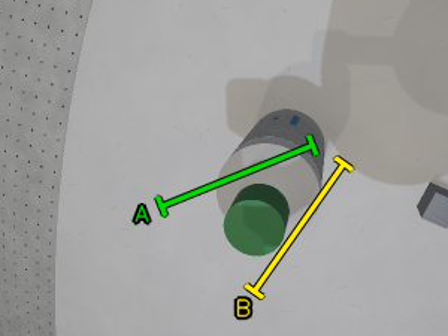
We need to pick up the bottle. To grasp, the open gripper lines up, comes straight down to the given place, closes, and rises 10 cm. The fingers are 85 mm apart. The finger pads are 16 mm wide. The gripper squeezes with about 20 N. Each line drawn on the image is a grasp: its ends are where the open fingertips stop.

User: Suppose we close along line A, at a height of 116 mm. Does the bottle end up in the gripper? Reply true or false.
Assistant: false
